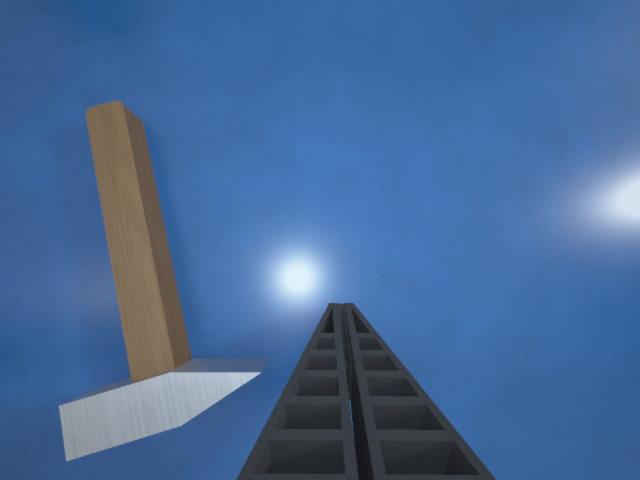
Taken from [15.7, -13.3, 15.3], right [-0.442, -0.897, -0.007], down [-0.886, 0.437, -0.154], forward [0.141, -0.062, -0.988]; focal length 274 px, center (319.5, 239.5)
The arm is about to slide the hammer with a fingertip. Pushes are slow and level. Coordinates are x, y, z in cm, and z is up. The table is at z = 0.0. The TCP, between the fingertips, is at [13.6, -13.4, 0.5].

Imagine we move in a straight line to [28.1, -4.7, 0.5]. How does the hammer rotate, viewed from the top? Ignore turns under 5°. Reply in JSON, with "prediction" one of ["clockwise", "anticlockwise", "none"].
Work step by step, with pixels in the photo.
The push goes from [340, 317] to [93, 153].
In the photo, it goes mostly left.
The center of mass is at [156, 380]. Projected to the push's height, it's at [163, 375].
The push's line passes above the center of mass.
Pushing left, above the center of mass, turns it counterclockwise.
Answer: {"prediction": "anticlockwise"}
